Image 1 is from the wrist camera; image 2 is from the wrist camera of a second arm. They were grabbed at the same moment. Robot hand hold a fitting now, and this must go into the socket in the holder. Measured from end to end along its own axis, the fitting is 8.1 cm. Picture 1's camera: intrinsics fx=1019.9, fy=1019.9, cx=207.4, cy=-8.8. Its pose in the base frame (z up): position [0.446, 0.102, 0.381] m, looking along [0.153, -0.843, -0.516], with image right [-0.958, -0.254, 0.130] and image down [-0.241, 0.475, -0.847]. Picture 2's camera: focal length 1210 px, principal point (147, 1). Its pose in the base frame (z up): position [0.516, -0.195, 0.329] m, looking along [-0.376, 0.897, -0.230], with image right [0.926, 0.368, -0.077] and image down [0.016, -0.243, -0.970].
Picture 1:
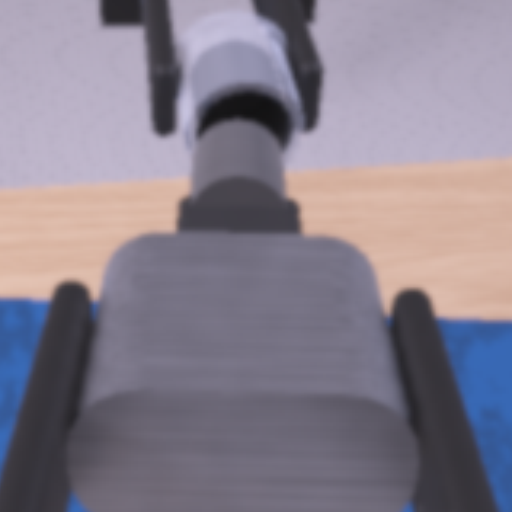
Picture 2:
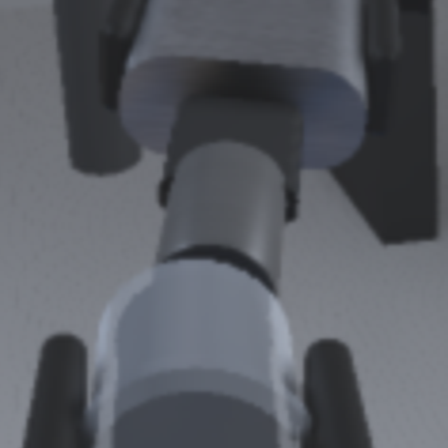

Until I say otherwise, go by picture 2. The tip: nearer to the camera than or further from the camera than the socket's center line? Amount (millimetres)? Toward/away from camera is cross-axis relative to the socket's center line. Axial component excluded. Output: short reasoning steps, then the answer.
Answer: Picture 2: tip at (213, 291), socket at (193, 342)
Picture 1: tip at (237, 160), socket at (244, 131)
Let g be the gap along the axis, d the offset away from picture 2's camera, and s the offset to the right in picture 2
s ≈ 2.9 mm
In picture 2 it looks 6.7 mm out along the axis: 0.55 g - 0.84 d + 0.01 s = 6.7
In picture 1 it looks 5.1 mm out along the axis: 0.6 g + 0.77 d - 0.22 s = 5.1
Solving: g = 10.7 mm, d = -0.9 mm
Answer: nearer, 0.9 mm

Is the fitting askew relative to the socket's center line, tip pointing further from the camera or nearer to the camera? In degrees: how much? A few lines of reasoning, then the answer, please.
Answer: Tip at (213, 291)
50 mm back along its center line: (243, 98)
If it were straight, that would be at (206, 143)
The difference has a component of 46.8 px nearer to the camera
At about 5.22 px/mm, that's 46.8 / 5.22 = 9.0 mm
Its tail end leans asin(9.0 / 50) = 10° that way, so its tip points further from the camera
Answer: further, 10°

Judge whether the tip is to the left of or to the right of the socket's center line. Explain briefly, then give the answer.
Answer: Tip at (213, 291), socket at (193, 342)
Gap along the axis ≈ 10.8 mm
Pushed straight in, it lands at (216, 335)
Its miss has a component of 22.6 px to the right
Scale that way ≈ 7.73 px/mm
Offset = 22.6 / 7.73 = 2.9 mm
Answer: right

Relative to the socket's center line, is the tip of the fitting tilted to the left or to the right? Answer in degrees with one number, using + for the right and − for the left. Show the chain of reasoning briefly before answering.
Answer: Tip at (213, 291)
50 mm back along its center line: (243, 98)
If it were straight, that would be at (206, 143)
The difference has a component of 37.8 px to the right
At about 5.71 px/mm, that's 37.8 / 5.71 = 6.6 mm
Its tail end leans asin(6.6 / 50) = 8° that way, so its tip points to the left
Answer: -8

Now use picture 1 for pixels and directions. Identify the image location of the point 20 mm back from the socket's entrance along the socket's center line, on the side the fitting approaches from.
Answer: (258, 194)

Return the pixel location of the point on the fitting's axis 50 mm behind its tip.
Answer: (239, 312)

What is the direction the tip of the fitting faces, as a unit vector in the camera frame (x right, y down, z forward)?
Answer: [0.02, -0.29, 0.96]

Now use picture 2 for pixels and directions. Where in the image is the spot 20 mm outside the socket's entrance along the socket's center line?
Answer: (192, 264)

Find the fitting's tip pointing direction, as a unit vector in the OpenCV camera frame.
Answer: [-0.15, 0.47, -0.87]

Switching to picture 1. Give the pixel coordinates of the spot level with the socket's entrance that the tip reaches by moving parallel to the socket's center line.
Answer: (231, 128)

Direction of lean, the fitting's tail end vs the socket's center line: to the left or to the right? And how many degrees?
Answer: left, 5°
